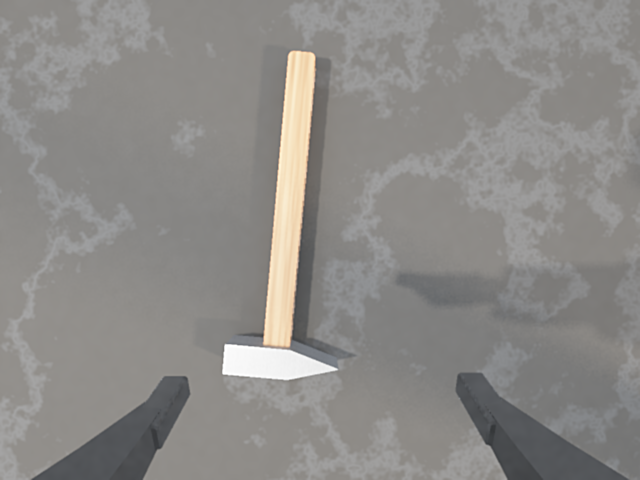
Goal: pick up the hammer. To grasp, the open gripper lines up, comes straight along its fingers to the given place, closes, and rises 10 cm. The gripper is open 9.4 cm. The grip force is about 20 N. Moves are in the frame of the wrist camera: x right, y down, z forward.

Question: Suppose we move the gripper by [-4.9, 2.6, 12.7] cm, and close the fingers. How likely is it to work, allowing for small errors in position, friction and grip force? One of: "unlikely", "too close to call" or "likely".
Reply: likely

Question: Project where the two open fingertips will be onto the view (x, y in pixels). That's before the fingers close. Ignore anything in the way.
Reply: [197, 340] and [318, 338]

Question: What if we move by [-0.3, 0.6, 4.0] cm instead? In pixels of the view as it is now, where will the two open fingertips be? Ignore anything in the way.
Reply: [218, 358] and [412, 356]

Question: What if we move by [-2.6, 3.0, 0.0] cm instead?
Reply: [114, 471] and [380, 468]

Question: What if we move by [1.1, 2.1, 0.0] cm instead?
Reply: [220, 445] and [486, 442]

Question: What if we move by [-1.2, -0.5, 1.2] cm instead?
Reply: [171, 359] and [411, 356]
